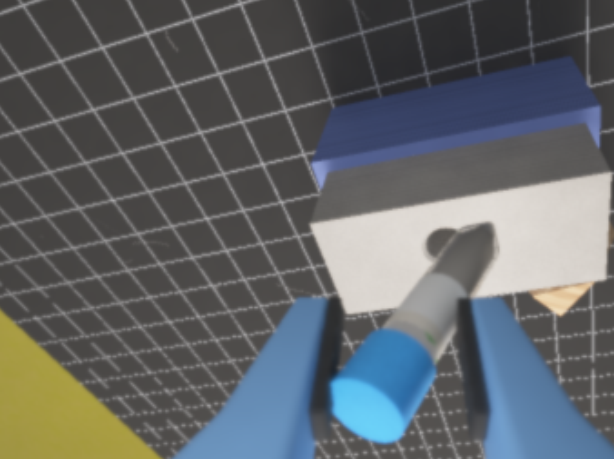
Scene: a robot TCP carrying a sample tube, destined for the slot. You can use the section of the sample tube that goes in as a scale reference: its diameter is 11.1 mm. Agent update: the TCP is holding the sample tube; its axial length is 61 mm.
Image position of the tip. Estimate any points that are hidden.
[489, 226]
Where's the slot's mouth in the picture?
[445, 246]
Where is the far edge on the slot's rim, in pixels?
[447, 262]
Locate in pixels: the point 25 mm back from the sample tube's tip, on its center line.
[450, 284]
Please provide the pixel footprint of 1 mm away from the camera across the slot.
2.8
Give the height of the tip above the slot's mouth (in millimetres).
20.1 mm
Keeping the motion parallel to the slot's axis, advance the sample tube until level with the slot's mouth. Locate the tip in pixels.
[483, 183]
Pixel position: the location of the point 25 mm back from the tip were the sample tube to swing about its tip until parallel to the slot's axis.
[498, 297]
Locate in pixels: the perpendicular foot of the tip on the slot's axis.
[446, 291]
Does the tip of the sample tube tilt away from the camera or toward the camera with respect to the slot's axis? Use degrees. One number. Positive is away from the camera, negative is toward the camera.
6.6
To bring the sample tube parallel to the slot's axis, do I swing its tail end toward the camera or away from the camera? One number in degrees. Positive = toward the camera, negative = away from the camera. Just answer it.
-6.6
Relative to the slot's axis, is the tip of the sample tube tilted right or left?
Right
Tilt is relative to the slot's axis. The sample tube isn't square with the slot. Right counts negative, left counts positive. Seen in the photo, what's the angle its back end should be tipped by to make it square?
-22.0°
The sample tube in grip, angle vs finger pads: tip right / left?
Right
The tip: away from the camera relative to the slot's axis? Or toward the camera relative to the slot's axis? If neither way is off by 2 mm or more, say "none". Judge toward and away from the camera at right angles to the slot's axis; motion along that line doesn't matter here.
Toward
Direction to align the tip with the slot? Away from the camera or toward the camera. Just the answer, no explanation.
Away
